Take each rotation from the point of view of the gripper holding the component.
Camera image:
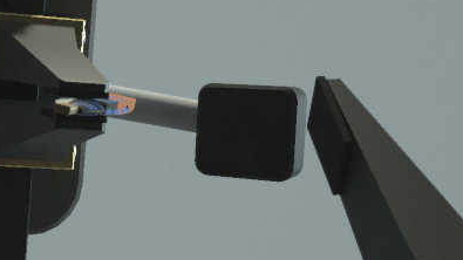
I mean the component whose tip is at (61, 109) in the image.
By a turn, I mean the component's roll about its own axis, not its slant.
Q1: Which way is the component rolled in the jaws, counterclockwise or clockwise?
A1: counterclockwise
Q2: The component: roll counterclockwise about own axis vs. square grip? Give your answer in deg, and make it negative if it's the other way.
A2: 8
